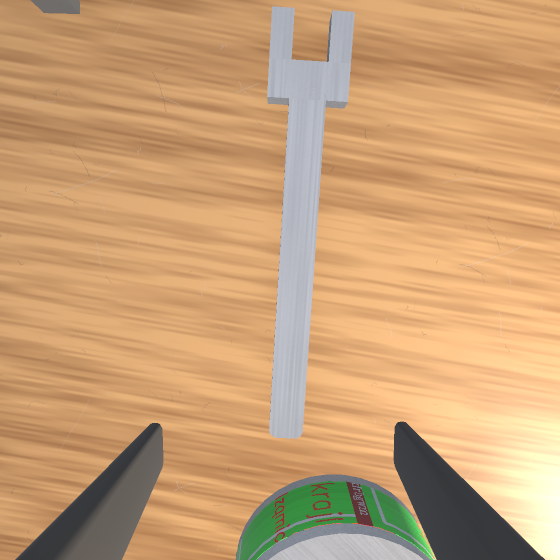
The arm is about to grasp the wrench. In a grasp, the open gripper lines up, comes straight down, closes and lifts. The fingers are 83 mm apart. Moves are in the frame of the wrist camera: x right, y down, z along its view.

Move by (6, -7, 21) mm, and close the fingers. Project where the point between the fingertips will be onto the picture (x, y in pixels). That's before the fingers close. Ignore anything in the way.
(294, 406)

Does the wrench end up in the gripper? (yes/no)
yes
